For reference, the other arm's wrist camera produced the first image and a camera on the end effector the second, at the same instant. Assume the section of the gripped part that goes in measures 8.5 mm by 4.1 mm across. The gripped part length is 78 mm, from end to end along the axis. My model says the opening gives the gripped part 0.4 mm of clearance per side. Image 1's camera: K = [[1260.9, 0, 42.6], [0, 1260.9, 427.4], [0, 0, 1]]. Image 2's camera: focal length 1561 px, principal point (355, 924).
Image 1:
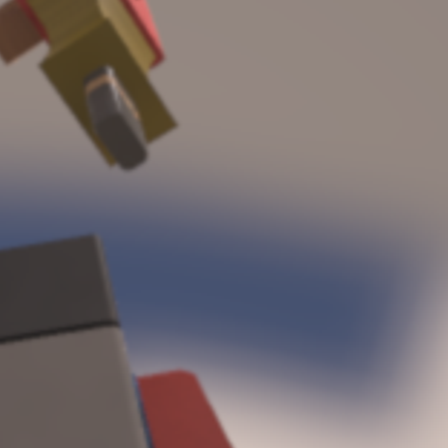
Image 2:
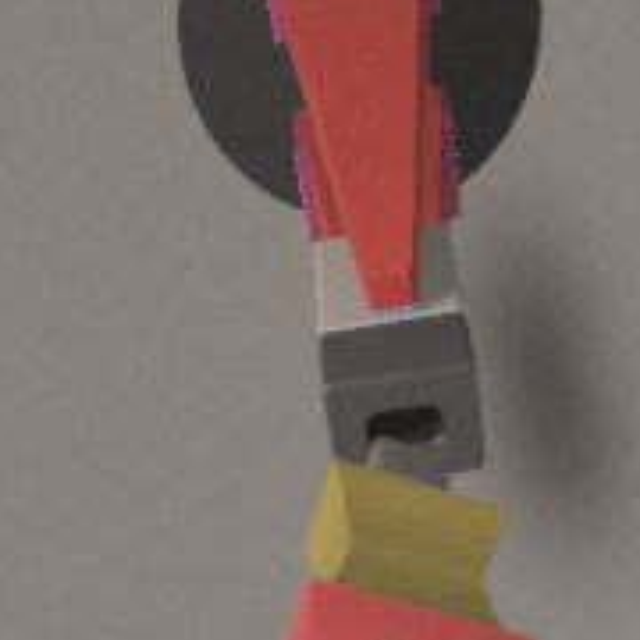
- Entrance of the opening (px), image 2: (405, 429)
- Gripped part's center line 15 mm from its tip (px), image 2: (405, 540)
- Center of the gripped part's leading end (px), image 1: (122, 142)
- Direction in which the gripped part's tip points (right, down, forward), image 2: [0.04, -0.73, 0.68]

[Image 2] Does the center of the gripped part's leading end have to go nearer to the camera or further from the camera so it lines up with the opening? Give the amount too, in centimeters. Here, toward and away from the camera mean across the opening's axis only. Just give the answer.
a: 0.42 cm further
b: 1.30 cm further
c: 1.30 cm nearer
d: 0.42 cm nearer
b

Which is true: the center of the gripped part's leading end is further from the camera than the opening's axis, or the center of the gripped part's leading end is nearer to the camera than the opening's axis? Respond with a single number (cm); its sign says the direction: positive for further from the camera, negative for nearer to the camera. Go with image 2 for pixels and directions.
-1.30
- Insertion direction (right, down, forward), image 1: [0.10, 0.70, -0.70]
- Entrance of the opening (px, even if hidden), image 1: (42, 311)

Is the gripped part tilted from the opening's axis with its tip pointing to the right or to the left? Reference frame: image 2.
Right

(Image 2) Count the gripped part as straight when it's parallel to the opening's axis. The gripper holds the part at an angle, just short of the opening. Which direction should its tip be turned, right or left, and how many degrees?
Left, 5 degrees
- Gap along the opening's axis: 2.95 cm
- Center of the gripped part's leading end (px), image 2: (408, 461)

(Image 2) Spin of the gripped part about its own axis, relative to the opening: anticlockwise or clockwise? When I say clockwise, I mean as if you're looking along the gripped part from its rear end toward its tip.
Clockwise
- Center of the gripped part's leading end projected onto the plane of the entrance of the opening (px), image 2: (392, 331)
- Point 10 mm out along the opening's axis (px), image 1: (33, 255)
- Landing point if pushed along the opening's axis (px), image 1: (160, 291)
